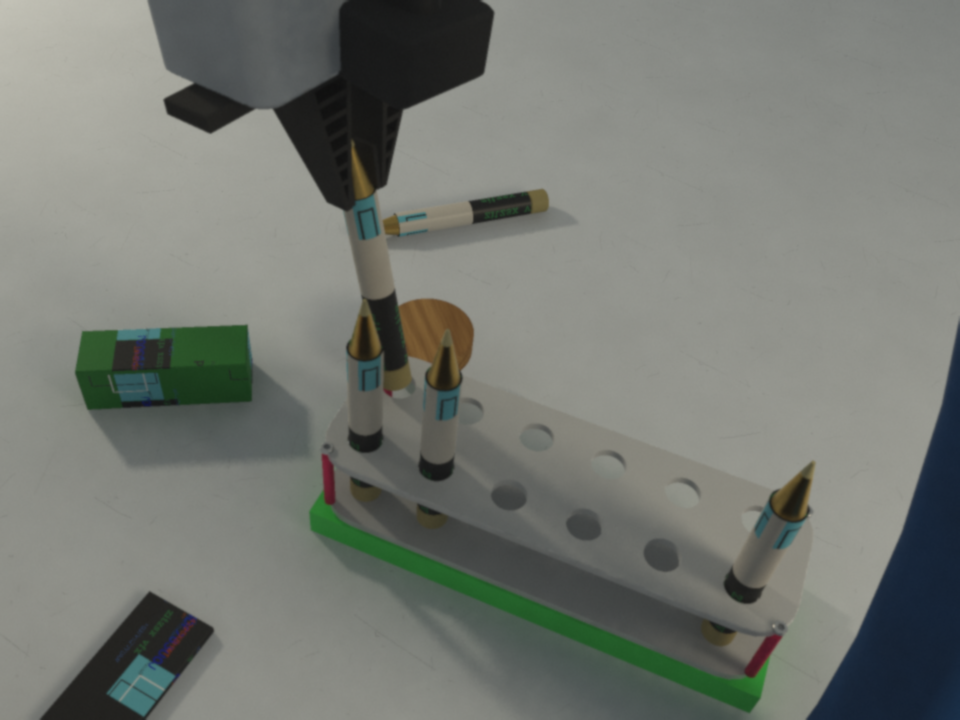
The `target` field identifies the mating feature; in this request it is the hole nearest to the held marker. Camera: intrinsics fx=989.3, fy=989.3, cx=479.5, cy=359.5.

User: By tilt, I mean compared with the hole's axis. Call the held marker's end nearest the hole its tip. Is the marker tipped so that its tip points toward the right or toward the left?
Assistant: Its tip points toward the right.
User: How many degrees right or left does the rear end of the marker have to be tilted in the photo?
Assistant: 10° right.
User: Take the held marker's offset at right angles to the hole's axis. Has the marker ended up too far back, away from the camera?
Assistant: No
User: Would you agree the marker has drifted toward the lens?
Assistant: Yes
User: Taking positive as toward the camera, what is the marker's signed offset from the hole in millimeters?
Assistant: +1.0 mm
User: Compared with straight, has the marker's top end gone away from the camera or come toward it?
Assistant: Away
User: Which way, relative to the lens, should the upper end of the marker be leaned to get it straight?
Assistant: Toward the lens
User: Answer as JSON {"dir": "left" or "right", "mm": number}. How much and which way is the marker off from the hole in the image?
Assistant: {"dir": "left", "mm": 1.4}
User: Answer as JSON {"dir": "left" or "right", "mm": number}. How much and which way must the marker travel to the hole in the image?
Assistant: {"dir": "right", "mm": 1.4}
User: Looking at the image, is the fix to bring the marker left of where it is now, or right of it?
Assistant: The fix is to bring it right.
